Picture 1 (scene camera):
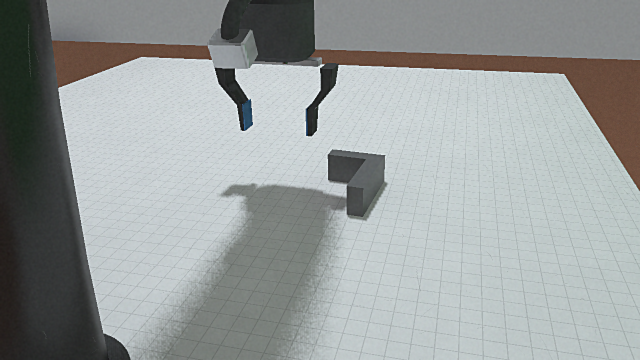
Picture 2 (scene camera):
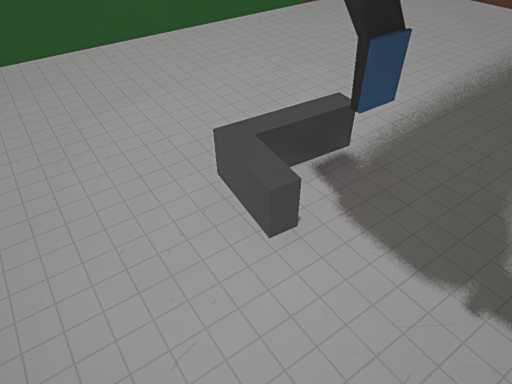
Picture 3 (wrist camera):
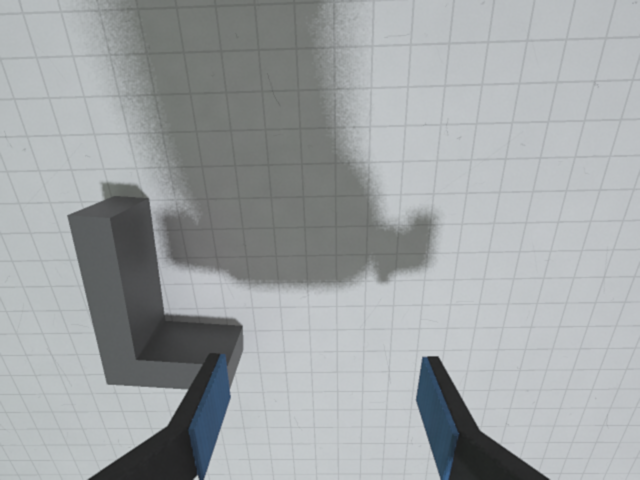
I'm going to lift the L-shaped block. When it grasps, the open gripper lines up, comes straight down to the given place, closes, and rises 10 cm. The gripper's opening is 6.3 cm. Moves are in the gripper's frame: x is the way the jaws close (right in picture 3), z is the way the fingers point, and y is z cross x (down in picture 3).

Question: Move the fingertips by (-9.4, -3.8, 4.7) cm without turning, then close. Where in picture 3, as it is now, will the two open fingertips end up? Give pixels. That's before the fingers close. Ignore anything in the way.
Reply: (29, 221) and (176, 222)

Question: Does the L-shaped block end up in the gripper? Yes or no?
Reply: Yes

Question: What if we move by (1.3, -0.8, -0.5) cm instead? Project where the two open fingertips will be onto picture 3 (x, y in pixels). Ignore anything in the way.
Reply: (263, 371) and (469, 373)

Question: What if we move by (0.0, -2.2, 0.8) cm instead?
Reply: (228, 305) and (419, 306)
